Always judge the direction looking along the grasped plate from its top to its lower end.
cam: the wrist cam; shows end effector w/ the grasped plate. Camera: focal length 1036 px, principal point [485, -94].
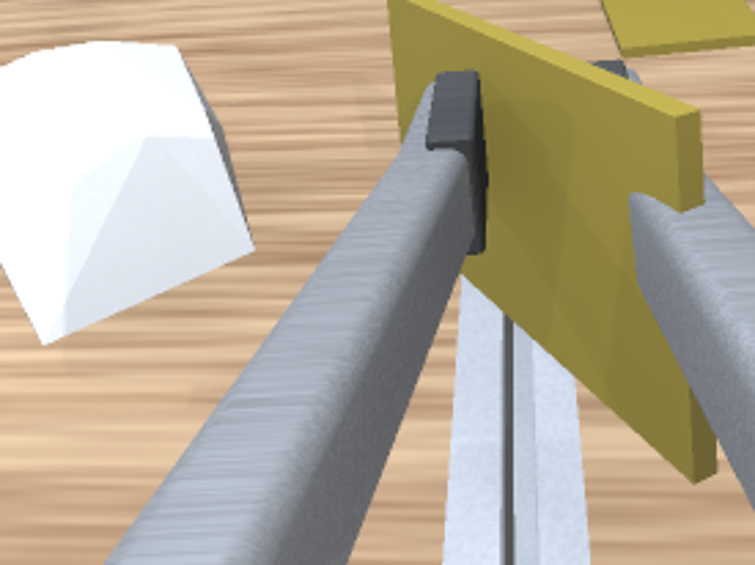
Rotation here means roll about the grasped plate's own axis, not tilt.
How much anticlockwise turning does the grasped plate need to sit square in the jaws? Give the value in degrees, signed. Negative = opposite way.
-30
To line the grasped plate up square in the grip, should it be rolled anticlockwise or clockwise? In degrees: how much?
Clockwise, 30°
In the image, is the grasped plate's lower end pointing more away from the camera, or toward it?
Away
